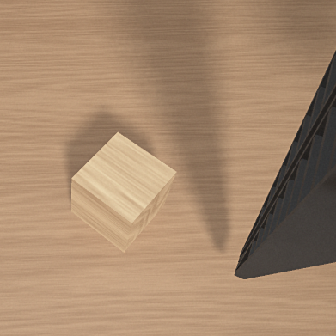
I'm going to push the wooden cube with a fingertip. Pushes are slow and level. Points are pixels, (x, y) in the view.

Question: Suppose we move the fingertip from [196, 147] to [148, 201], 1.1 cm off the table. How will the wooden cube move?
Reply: It slides, and turns clockwise by about 35° (seen from above).
